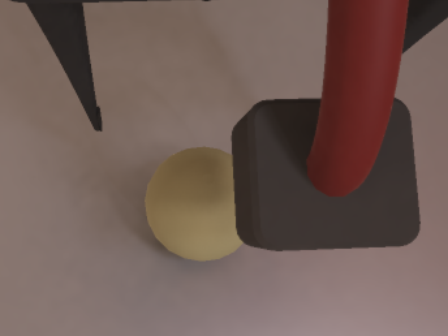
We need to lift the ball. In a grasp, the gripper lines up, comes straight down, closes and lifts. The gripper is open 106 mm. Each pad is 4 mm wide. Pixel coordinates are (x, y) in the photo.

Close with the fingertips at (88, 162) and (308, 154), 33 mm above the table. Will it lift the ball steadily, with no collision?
No
